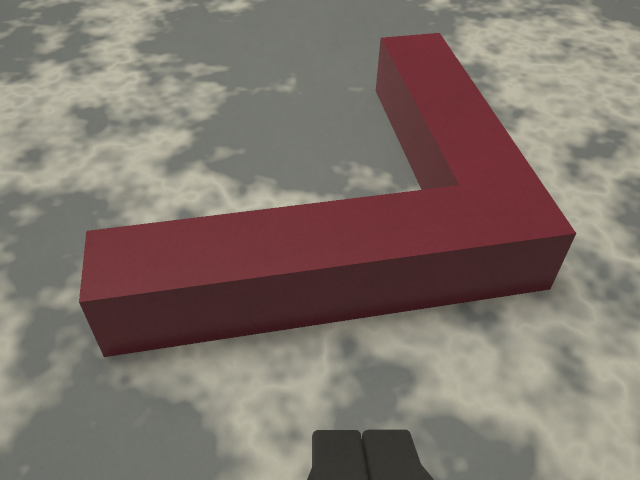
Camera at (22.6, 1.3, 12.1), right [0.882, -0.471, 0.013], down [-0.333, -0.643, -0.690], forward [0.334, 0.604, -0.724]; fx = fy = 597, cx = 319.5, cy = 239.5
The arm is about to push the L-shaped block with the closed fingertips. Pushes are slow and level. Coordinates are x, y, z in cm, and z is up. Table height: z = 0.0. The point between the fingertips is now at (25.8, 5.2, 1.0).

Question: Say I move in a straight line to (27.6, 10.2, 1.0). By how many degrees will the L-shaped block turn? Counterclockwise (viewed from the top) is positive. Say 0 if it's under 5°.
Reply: -11
